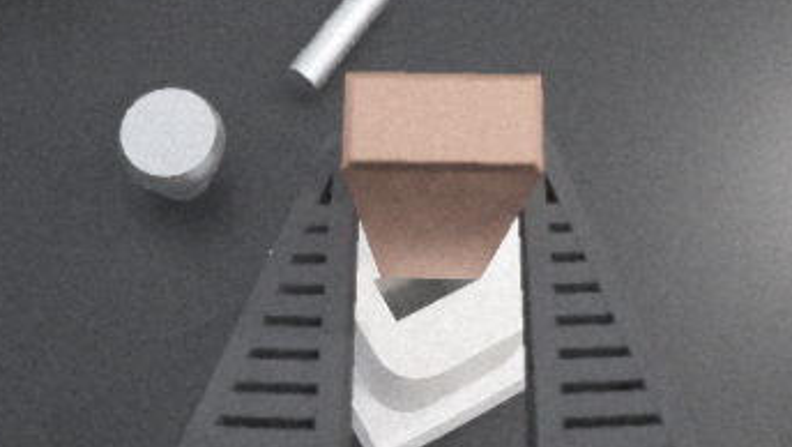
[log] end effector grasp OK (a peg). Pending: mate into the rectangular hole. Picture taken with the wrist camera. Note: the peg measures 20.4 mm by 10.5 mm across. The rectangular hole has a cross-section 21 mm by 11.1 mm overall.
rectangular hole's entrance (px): [425, 279]
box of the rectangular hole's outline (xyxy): [372, 238, 478, 321]
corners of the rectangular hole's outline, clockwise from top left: [372, 279], [453, 238], [478, 278], [396, 321]
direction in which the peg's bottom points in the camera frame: [0.01, 0.34, 0.94]
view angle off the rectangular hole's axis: 18 deg
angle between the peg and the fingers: 70 deg
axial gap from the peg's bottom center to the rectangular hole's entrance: 0.021 m
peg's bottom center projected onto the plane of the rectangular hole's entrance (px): [423, 282]
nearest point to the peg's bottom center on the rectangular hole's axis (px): [433, 249]
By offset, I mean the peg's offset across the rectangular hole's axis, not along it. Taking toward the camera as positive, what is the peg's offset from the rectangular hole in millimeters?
1 mm
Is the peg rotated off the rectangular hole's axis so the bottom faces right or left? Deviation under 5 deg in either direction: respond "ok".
ok
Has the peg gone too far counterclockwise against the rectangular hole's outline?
No
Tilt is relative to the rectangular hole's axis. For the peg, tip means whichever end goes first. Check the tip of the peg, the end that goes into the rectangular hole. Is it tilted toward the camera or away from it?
Away from it
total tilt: 12 deg
